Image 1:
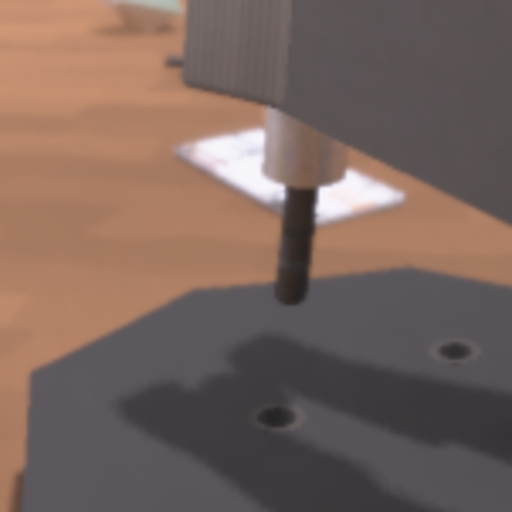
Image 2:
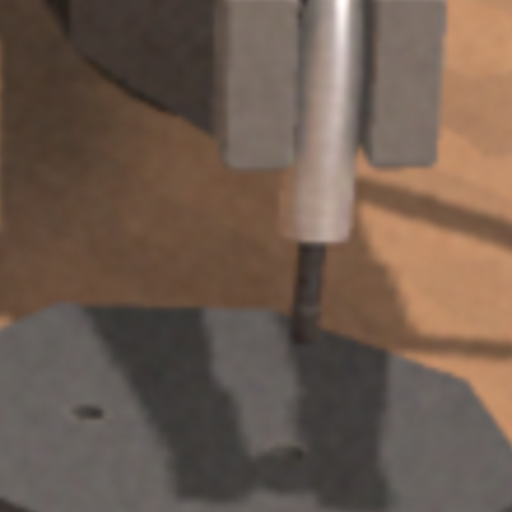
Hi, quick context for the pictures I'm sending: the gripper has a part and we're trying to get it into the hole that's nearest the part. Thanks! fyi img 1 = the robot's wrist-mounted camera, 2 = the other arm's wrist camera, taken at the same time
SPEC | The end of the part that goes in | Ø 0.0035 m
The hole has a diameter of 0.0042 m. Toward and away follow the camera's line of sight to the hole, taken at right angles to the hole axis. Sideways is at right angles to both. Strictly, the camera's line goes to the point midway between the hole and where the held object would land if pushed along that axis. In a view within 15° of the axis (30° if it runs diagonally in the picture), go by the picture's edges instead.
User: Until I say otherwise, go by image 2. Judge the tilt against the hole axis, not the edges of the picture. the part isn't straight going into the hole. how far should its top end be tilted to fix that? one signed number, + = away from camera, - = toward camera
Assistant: -2.4°

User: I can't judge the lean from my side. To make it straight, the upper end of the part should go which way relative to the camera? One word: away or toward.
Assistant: toward

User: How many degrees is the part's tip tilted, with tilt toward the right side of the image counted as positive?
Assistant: 3.3°

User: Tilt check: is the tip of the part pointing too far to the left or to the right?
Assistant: right
